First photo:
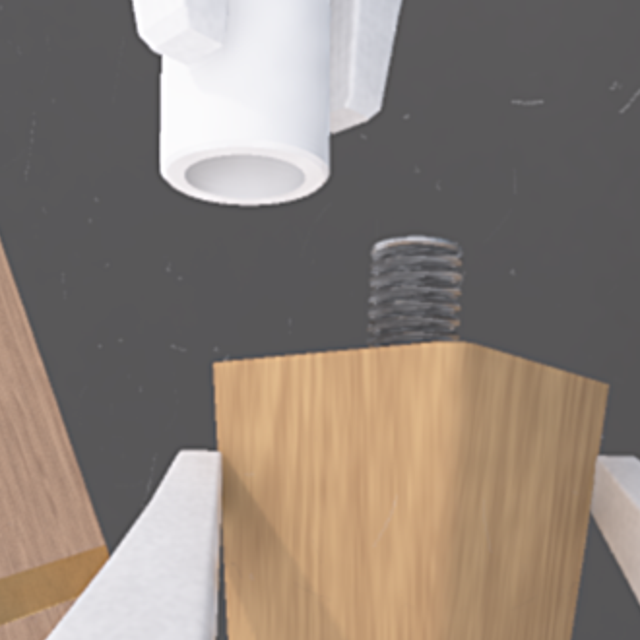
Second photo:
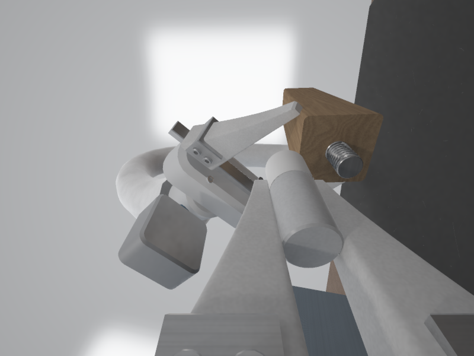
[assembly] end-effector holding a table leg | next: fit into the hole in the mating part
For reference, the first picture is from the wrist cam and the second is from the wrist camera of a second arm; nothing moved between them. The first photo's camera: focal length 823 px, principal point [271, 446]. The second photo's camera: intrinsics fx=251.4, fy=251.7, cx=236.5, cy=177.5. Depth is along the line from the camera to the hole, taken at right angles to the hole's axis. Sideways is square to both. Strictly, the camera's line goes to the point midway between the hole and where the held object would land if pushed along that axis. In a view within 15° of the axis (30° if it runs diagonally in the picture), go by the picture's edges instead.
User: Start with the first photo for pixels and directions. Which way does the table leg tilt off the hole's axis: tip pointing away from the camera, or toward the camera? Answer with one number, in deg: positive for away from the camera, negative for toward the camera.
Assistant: +1

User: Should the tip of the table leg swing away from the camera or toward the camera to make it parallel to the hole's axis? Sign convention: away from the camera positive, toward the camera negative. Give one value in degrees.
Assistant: -1

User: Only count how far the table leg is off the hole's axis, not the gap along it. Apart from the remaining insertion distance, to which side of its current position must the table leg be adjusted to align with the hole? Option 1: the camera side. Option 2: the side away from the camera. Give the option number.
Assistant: 1

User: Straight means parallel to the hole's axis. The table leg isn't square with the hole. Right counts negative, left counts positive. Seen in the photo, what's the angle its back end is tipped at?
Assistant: 2°

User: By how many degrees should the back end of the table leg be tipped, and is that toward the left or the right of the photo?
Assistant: 2°, toward the right.

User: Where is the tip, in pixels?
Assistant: [416, 248]

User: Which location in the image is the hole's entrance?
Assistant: [245, 178]

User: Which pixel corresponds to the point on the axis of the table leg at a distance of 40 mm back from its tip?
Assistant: [399, 624]

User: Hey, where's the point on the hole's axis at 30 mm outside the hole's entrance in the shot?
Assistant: [240, 524]

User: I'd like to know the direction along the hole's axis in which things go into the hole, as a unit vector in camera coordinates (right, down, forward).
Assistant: [0.01, -1.00, 0.04]

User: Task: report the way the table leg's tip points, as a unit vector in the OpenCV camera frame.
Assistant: [0.05, -1.00, 0.04]

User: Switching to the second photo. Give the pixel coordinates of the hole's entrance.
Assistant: [285, 167]

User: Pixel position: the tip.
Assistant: [350, 167]

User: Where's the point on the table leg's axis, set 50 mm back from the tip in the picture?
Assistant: [311, 121]

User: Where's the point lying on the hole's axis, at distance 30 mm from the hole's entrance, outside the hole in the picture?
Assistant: [274, 136]

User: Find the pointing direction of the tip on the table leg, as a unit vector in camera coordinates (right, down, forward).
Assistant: [0.03, 0.54, -0.84]

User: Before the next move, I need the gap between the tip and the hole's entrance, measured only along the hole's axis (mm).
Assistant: 1.3 mm

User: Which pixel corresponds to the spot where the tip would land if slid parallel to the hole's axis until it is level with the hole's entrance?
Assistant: [351, 169]

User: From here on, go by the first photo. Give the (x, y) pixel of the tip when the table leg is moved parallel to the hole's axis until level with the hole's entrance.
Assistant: [416, 236]

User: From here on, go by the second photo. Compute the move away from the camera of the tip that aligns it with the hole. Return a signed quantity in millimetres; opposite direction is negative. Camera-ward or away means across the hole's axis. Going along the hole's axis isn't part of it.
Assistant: -14.2

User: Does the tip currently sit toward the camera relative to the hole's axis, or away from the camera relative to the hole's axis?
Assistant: Away

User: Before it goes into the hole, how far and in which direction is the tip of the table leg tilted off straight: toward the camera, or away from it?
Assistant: 2° away from the camera

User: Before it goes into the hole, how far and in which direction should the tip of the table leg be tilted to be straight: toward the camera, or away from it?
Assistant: 2° toward the camera
